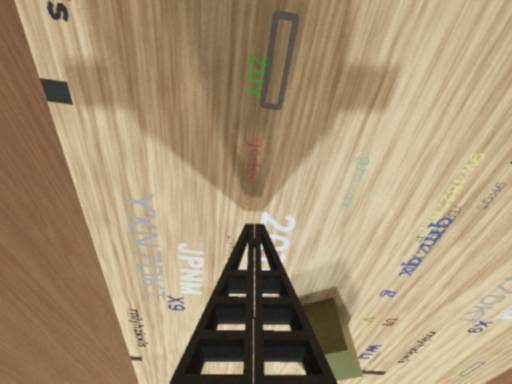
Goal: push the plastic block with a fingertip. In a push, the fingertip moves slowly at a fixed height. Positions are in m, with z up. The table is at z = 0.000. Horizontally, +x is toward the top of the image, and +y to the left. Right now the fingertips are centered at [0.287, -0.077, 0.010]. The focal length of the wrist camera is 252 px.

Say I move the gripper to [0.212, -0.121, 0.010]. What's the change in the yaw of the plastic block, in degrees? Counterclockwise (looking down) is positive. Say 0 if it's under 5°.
-29
